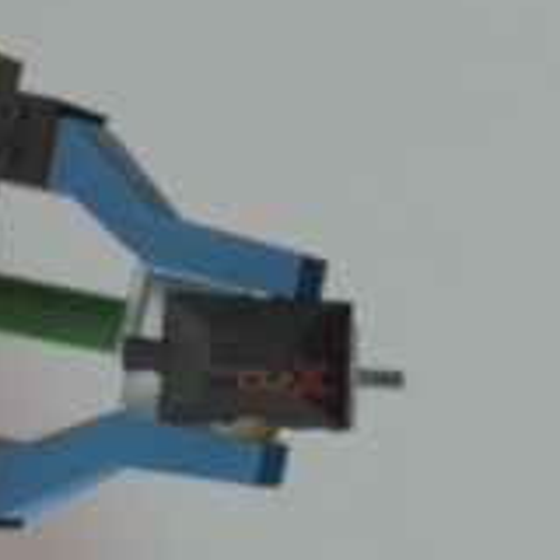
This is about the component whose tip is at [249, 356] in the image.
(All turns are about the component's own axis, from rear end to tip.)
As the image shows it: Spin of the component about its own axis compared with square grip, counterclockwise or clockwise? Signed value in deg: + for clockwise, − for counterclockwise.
-9
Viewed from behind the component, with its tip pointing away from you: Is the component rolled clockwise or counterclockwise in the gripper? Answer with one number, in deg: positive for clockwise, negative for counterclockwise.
9
